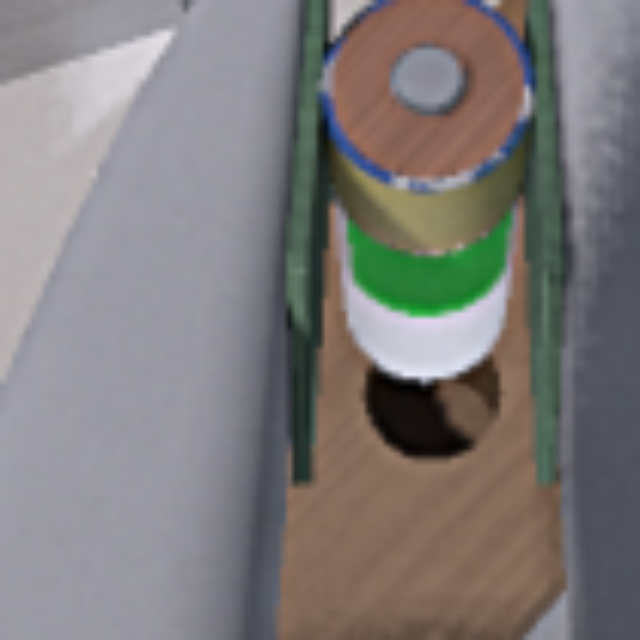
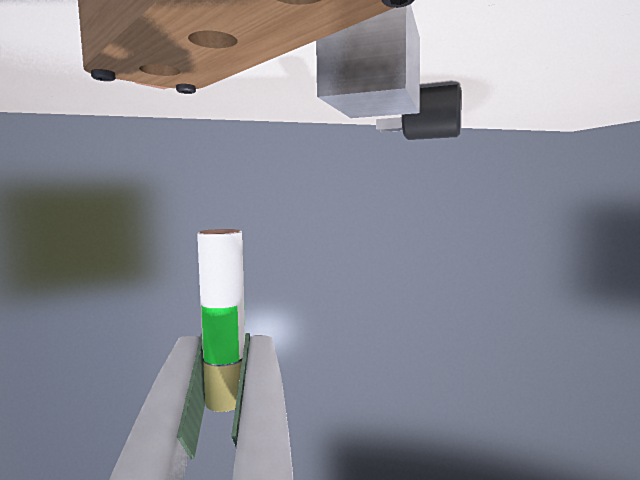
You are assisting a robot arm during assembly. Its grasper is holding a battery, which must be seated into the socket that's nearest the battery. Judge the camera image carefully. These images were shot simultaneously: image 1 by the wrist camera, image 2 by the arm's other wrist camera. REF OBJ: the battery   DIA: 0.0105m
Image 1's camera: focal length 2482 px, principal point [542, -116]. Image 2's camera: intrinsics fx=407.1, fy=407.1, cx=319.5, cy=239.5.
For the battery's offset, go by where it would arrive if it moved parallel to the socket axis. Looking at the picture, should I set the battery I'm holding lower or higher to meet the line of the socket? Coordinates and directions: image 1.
higher
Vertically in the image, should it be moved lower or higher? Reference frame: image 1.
Higher
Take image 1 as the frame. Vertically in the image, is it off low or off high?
Low
